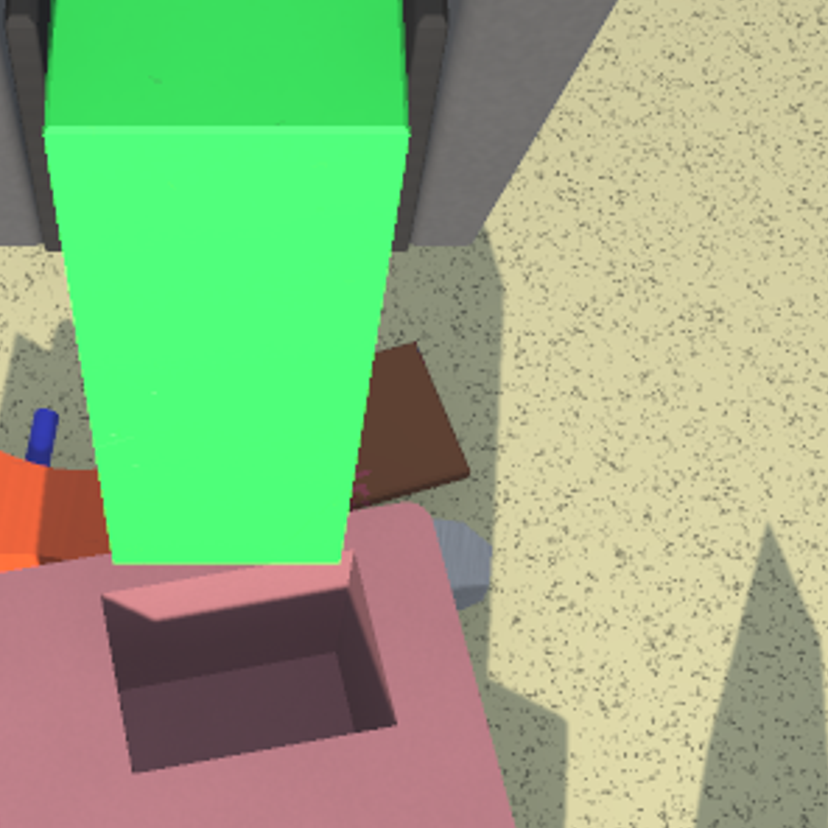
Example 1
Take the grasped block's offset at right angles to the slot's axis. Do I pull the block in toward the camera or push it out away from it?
Pull it in toward the camera, 12 mm.
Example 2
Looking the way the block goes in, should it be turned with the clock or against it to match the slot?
Against it
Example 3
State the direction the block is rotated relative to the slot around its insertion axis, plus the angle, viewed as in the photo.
clockwise, 11°
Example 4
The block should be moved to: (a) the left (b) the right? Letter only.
b
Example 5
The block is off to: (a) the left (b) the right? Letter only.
a
